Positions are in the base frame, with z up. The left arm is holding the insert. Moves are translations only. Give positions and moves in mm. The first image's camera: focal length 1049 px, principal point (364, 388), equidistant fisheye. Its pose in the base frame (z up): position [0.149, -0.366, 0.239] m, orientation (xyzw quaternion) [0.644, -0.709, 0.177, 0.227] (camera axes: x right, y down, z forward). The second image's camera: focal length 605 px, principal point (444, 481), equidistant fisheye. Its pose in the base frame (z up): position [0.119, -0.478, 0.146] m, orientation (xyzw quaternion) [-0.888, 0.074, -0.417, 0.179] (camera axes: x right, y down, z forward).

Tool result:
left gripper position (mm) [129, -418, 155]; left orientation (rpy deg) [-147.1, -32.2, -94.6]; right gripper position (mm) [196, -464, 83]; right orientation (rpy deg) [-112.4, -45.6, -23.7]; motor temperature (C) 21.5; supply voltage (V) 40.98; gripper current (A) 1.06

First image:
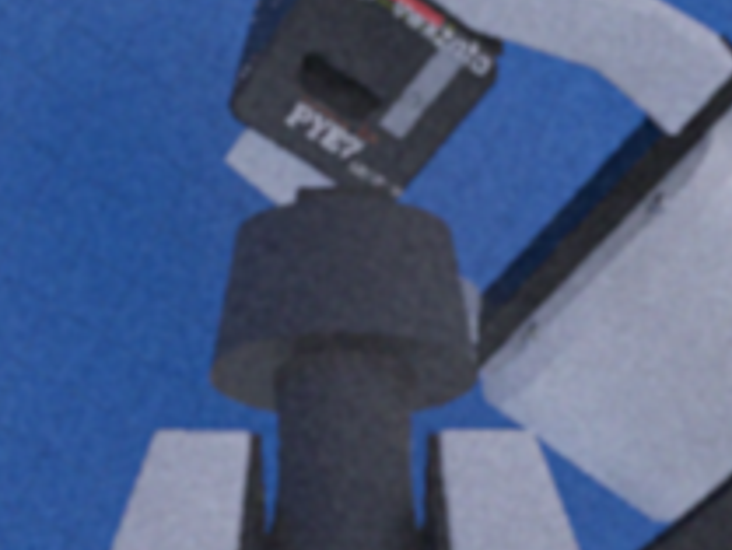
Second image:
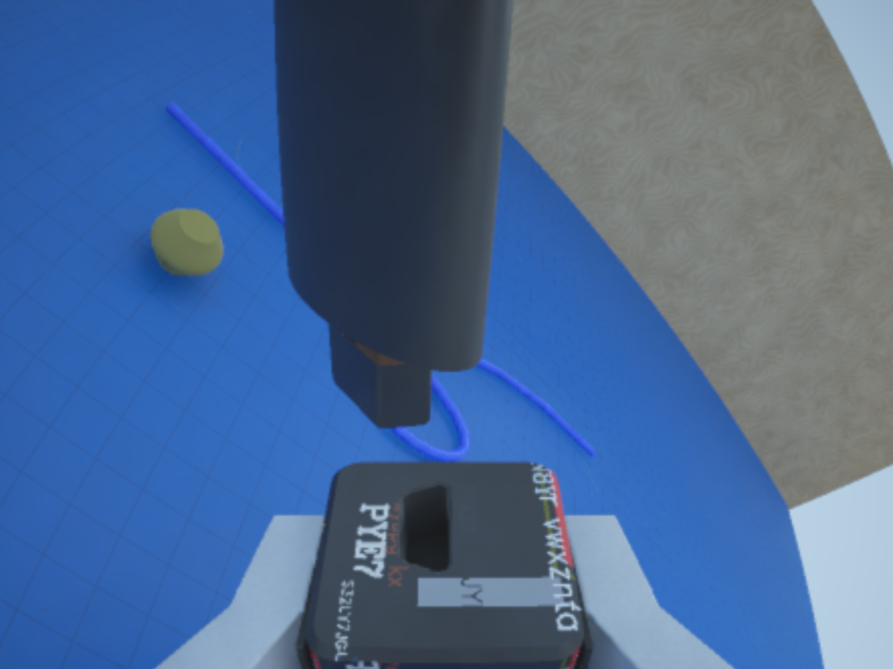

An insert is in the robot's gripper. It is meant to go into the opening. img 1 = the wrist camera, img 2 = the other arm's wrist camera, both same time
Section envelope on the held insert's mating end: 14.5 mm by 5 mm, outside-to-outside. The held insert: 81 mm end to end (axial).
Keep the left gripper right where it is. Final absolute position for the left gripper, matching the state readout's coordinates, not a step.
[129, -418, 155]
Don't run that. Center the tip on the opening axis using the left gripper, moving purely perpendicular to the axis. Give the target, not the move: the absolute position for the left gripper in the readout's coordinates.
[135, -415, 158]
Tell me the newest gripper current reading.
1.06 A
